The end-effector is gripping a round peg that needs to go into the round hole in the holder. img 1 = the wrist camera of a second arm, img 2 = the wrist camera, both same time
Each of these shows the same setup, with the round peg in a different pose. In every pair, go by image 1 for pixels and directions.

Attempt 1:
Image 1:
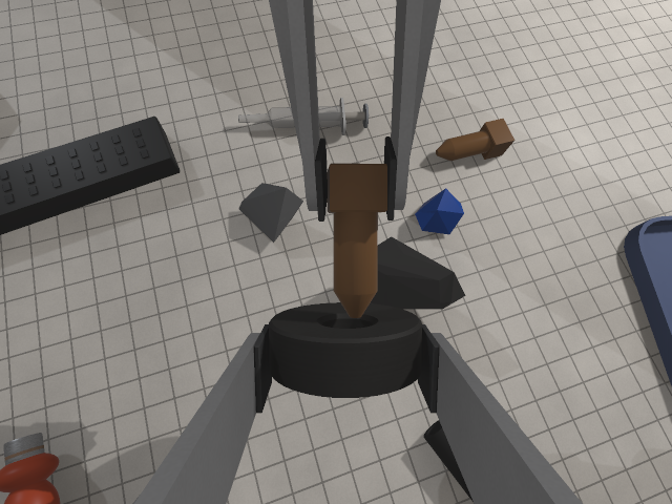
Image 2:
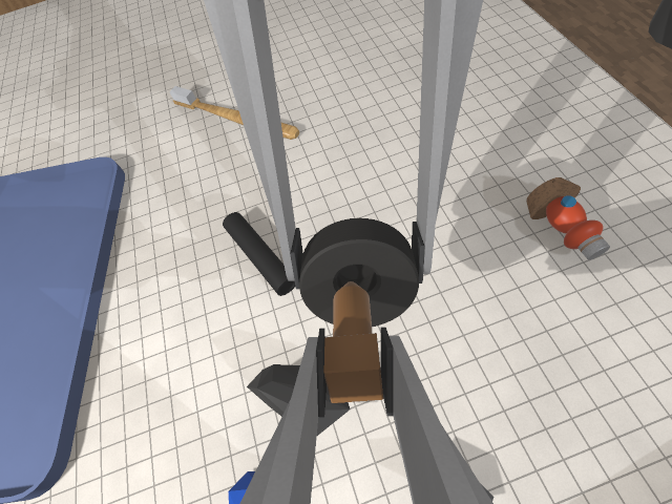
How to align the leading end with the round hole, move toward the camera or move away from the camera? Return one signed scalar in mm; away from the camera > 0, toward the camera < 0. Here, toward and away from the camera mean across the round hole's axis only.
-0.2
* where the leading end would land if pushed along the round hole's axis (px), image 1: [355, 320]

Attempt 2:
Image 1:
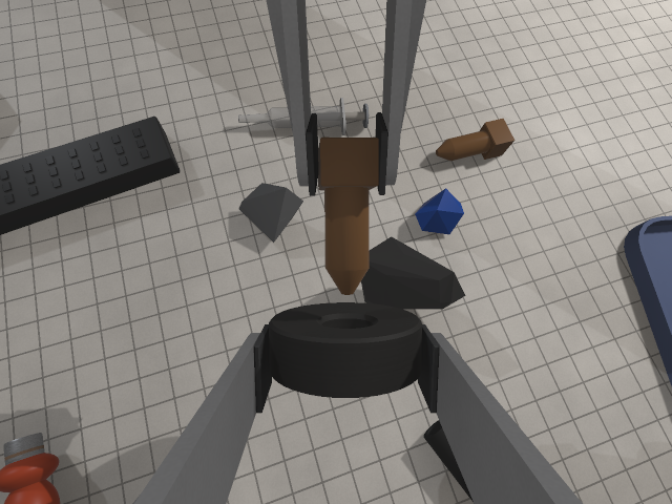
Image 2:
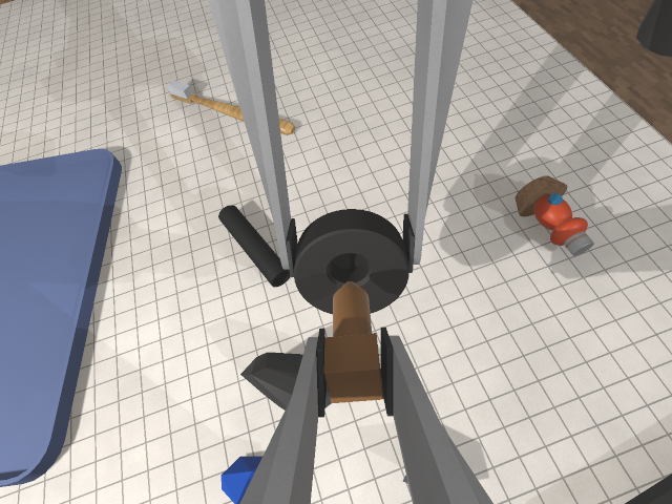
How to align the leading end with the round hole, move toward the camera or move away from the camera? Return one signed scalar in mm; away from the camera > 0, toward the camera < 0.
0.0
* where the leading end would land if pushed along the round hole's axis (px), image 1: [347, 320]
